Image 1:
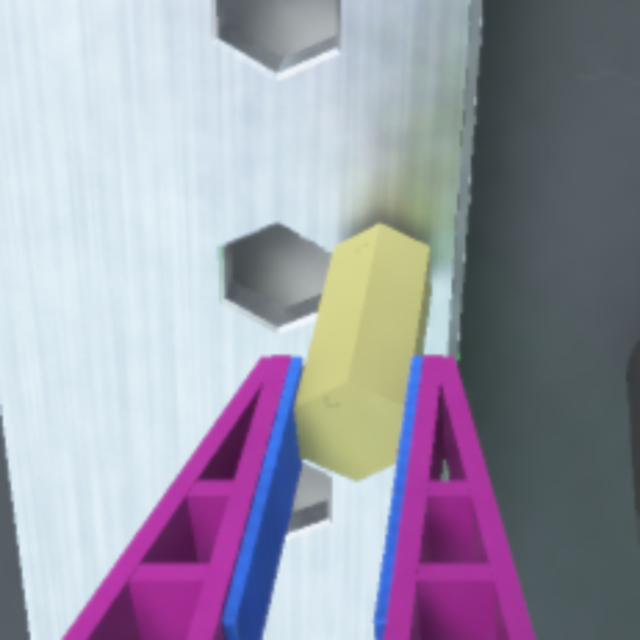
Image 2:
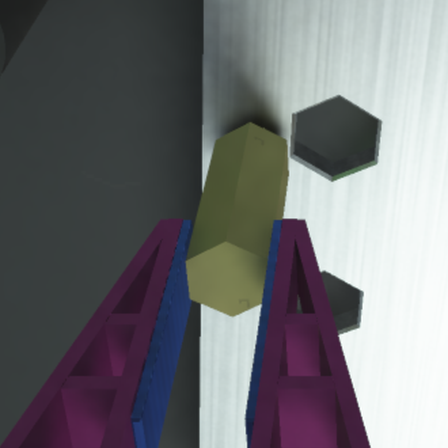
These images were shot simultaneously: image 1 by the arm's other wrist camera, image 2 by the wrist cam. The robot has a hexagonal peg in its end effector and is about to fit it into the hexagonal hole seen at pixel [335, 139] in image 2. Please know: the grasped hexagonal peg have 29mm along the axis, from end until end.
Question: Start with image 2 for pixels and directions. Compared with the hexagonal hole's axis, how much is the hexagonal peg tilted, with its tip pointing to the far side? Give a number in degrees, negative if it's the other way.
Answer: 0
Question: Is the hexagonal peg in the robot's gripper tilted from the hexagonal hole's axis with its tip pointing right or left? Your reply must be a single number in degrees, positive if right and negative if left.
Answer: 0
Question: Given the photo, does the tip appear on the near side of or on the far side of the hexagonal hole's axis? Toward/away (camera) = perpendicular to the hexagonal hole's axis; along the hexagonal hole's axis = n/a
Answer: far side
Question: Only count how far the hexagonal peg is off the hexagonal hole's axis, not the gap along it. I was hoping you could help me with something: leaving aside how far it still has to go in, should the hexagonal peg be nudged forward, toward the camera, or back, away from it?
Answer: forward
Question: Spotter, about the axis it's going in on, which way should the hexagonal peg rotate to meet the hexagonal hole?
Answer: Clockwise
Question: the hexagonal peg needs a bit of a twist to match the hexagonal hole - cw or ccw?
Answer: cw
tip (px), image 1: (383, 269)
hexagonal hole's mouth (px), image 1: (277, 279)
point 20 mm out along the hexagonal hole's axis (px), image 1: (245, 386)
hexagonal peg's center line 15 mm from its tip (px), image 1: (368, 348)
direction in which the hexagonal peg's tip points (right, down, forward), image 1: [0.00, -0.52, 0.86]
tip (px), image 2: (252, 157)
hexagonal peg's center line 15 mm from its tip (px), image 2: (241, 216)
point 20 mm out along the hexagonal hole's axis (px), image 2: (329, 218)
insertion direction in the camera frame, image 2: [0.00, -0.52, 0.86]
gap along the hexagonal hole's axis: 2 mm
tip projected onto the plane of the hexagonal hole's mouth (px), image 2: (253, 151)
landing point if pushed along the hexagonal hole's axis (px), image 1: (384, 262)
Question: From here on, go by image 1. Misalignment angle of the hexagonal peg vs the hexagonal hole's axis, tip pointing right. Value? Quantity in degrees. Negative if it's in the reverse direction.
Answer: 0
